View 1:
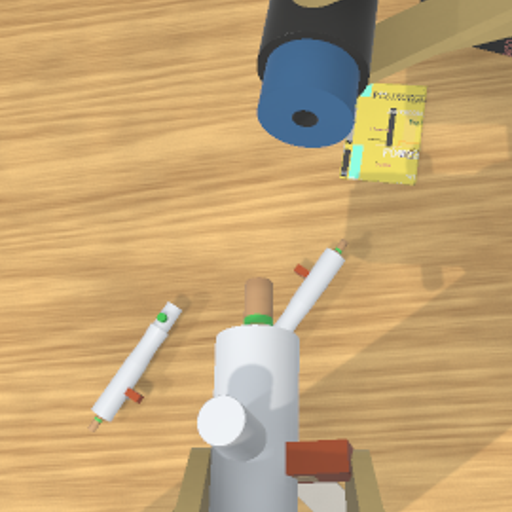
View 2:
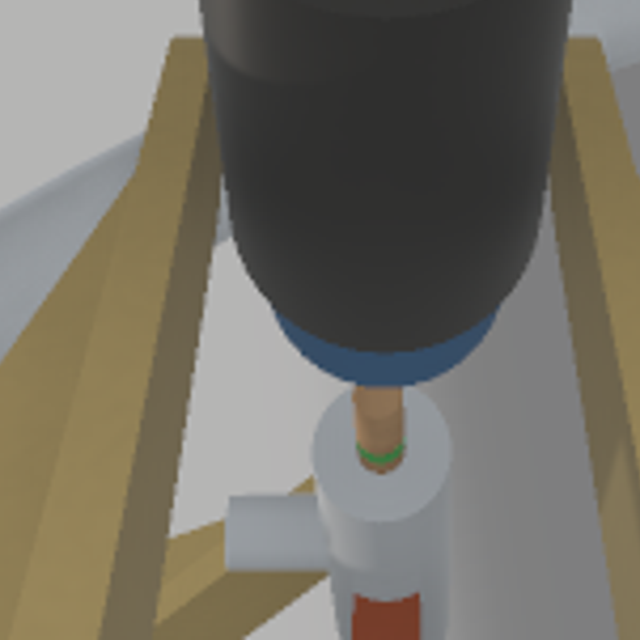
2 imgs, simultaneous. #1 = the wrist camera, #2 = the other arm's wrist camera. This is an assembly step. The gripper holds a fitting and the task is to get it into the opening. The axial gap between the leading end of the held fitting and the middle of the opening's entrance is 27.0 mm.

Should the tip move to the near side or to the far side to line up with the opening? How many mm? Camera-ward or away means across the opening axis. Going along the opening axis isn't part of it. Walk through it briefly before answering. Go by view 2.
View 2: tip at [377, 394], opening at [385, 261]
View 1: tip at [259, 283], opening at [305, 118]
Let g be the gap along the axis, d the offset away from view 2's camera, and s the offset to the right in view 2
s ≈ -0.5 mm
In view 2 it looks 8.7 mm out along the axis: 0.4 g - 0.92 d - 0.01 s = 8.7
In view 1 it looks 21.5 mm out along the axis: 0.79 g + 0.18 d + 0.58 s = 21.5
Solving: g = 27.1 mm, d = 2.3 mm
Answer: Near side, 2.3 mm
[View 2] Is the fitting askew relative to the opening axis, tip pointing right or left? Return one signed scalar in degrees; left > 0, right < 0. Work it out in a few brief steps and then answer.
Tip at [377, 394]
30 mm back along its center line: [390, 583]
If it were straight, that would be at [378, 531]
The difference has a component of 11.9 px right
At about 12.13 px/mm, that's 11.9 / 12.13 = 1.0 mm
Its tail end leans asin(1.0 / 30) = 2° that way, so its tip points left
Answer: +2
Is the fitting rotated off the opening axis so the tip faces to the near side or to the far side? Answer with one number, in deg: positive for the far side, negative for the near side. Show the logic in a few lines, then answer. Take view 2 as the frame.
Tip at [377, 394]
30 mm back along its center line: [390, 583]
If it were straight, that would be at [378, 531]
The difference has a component of 53.8 px to the near side
At about 13.6 px/mm, that's 53.8 / 13.6 = 4.0 mm
Its tail end leans asin(4.0 / 30) = 8° that way, so its tip points to the far side
Answer: +8
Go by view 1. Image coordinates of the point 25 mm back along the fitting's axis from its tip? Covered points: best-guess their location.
[254, 485]
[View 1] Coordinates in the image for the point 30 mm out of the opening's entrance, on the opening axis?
[274, 306]
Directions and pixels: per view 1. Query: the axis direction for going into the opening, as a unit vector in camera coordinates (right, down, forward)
[0.15, -0.86, 0.49]
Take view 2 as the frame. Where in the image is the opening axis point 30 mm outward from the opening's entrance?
[385, 445]
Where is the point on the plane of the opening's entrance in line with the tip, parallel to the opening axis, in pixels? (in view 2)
[376, 222]
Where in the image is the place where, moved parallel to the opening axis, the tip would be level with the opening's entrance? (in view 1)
[288, 117]
